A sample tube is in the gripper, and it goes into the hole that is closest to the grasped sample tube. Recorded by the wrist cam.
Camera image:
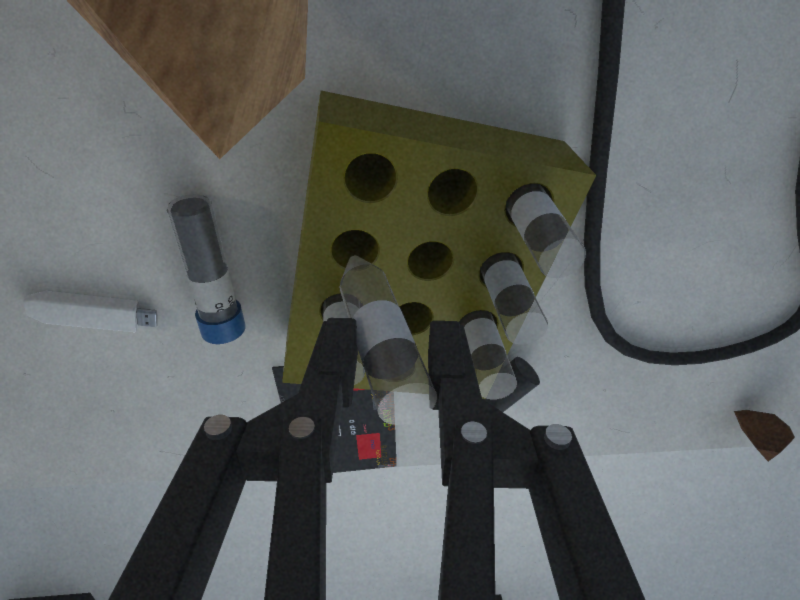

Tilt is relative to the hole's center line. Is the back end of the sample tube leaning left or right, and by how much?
Right, 10°
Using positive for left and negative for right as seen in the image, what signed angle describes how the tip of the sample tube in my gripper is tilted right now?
10°
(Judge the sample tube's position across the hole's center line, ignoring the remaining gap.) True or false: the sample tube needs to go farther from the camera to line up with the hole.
True
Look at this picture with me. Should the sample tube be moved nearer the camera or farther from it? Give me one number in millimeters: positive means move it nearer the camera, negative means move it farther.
-8 mm
